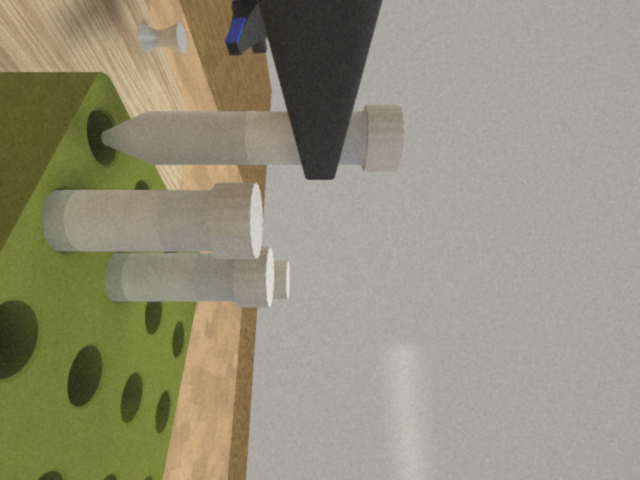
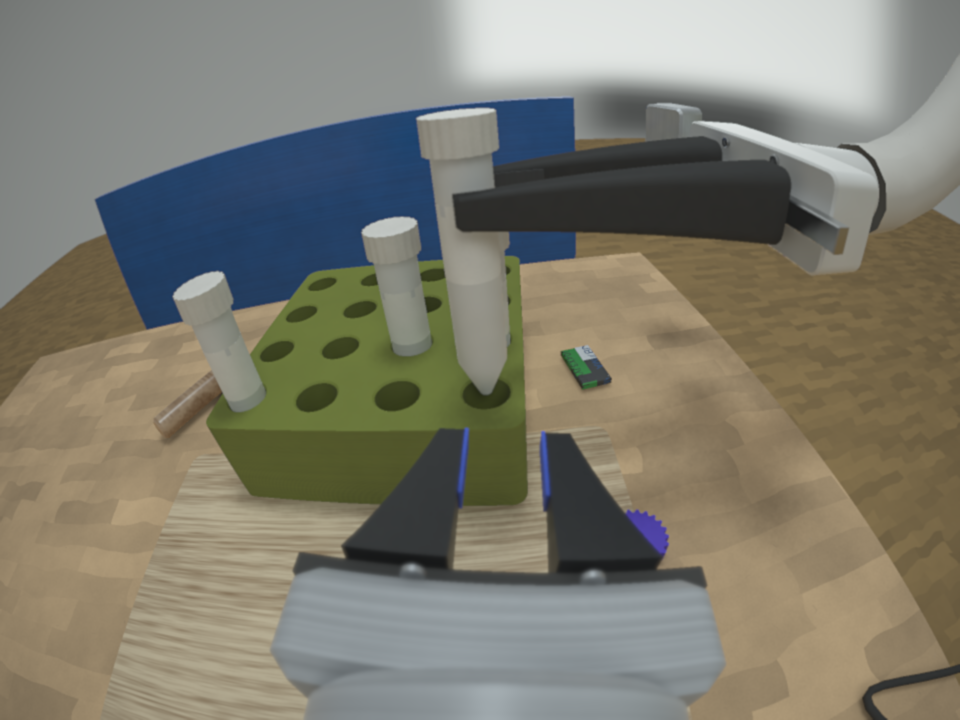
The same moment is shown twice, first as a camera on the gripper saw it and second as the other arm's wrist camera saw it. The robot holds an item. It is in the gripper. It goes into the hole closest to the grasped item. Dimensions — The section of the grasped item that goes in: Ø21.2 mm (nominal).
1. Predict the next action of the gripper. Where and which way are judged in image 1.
It's lined up and straight, so guide it straight in.

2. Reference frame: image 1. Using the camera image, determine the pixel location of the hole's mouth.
x=104, y=137

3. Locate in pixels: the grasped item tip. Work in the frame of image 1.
x=105, y=138

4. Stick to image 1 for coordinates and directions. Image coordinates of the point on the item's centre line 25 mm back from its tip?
x=166, y=138

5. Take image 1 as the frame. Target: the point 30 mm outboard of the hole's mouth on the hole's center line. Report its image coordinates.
x=178, y=138

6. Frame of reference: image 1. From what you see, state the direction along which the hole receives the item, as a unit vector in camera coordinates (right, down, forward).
[-1.00, 0.00, 0.00]

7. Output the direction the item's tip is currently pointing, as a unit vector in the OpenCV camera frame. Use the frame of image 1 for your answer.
[-1.00, 0.00, 0.00]

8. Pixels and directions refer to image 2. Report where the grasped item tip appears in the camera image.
x=486, y=390

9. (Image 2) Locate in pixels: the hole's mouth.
x=486, y=391

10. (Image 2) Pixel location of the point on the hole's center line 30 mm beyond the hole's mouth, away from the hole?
x=480, y=336

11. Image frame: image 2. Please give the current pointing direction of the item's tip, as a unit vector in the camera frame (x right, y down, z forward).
[0.08, 0.80, 0.59]

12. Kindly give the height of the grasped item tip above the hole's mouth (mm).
0.2

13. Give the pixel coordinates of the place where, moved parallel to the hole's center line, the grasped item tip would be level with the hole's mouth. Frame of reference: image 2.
x=486, y=391

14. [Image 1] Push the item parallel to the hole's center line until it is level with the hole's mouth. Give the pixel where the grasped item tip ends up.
x=104, y=138
